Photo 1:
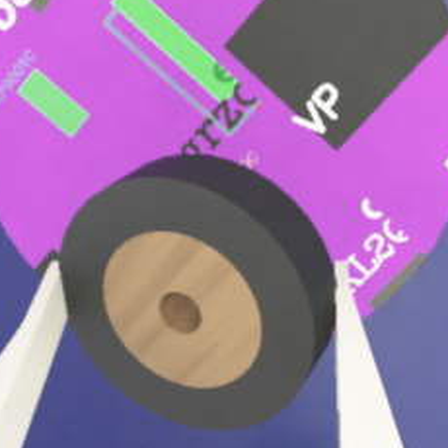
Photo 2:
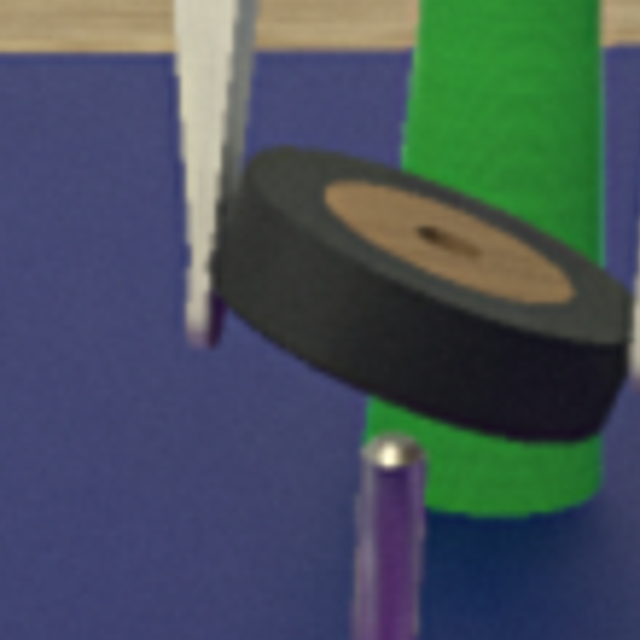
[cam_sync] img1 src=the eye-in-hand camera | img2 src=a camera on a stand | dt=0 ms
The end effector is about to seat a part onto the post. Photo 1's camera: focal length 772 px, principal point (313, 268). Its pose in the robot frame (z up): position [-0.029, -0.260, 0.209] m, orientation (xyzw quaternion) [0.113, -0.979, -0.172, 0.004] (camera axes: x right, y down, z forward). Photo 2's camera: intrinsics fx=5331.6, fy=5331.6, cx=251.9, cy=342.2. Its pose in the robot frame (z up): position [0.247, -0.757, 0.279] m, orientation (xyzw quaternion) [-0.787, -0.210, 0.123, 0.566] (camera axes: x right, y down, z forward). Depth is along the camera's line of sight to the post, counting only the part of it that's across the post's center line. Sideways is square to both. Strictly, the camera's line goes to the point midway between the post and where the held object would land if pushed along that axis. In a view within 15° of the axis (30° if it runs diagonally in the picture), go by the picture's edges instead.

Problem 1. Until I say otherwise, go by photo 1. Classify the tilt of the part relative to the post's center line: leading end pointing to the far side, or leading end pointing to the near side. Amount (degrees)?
Near side, 14°
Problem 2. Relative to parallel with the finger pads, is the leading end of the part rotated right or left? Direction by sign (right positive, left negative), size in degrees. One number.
20
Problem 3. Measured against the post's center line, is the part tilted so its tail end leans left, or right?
Left
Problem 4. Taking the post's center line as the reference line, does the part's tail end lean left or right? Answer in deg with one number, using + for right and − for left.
-13
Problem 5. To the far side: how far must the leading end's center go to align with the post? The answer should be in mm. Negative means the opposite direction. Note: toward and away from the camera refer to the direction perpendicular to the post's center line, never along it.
-1.2
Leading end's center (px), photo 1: (214, 279)
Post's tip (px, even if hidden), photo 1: (223, 254)
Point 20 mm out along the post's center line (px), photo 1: (208, 288)
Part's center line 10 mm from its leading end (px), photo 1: (191, 302)
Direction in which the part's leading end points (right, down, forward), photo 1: [0.34, -0.42, 0.84]
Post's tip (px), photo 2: (395, 440)
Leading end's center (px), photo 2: (404, 347)
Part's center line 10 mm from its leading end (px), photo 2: (435, 274)
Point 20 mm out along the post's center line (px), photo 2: (404, 285)
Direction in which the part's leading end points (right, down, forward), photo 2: [-0.37, 0.89, 0.28]
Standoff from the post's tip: 11.6 mm
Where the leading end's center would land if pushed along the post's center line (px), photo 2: (398, 436)
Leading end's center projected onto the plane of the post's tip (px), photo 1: (222, 260)
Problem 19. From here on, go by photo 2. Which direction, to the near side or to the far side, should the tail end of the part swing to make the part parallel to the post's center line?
Near side
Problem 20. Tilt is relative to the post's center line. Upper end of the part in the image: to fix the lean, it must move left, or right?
left
